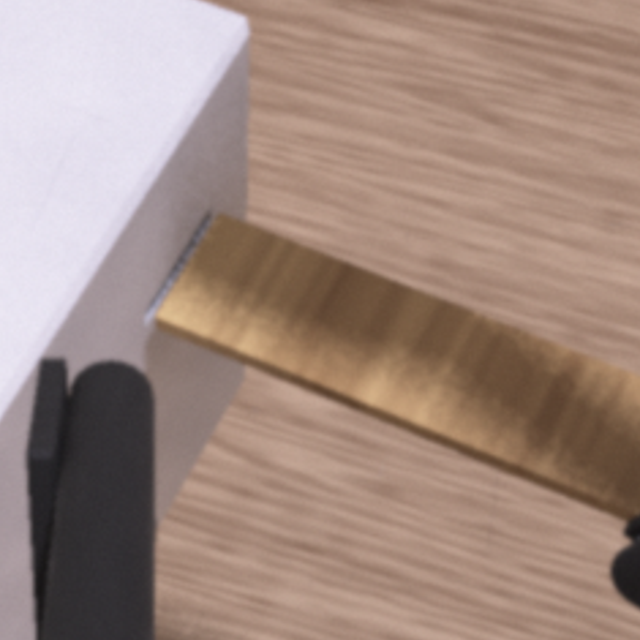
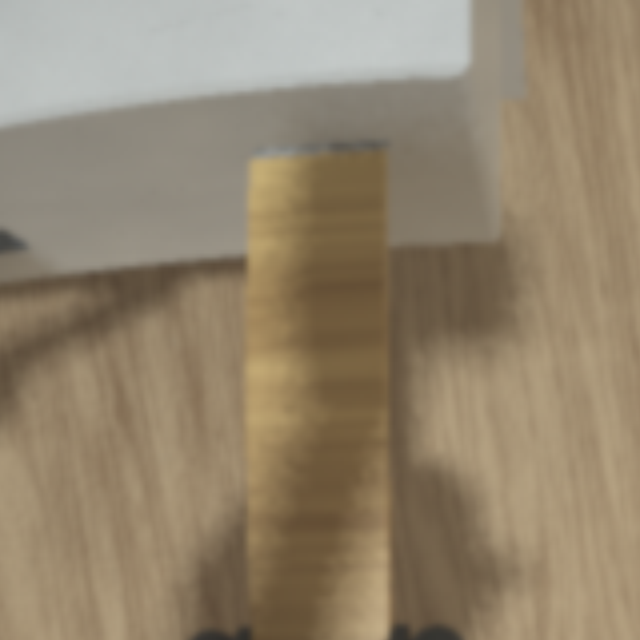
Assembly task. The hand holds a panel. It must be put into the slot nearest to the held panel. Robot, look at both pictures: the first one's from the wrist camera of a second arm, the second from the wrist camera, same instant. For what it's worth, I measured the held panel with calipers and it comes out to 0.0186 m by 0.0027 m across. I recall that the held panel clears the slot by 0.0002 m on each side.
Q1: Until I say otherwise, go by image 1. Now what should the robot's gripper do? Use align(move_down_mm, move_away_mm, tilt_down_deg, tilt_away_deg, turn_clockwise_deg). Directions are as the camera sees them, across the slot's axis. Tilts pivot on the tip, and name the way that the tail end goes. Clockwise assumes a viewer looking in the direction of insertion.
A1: align(-0.1, 0.1, 0, 0, 0)
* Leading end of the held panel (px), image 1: [187, 269]
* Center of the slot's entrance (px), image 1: [179, 265]
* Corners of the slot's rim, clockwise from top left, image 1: [211, 206], [211, 220], [146, 325], [145, 312]
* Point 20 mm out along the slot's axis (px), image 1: [317, 320]
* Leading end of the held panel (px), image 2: [319, 156]
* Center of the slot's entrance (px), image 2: [320, 148]
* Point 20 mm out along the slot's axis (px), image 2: [318, 286]
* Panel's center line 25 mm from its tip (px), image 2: [316, 332]
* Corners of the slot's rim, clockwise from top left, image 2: [249, 150], [388, 140], [391, 147], [255, 157]
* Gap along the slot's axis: 0.13 cm
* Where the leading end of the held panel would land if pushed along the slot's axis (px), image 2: [319, 148]
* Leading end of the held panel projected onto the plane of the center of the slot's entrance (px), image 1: [178, 265]
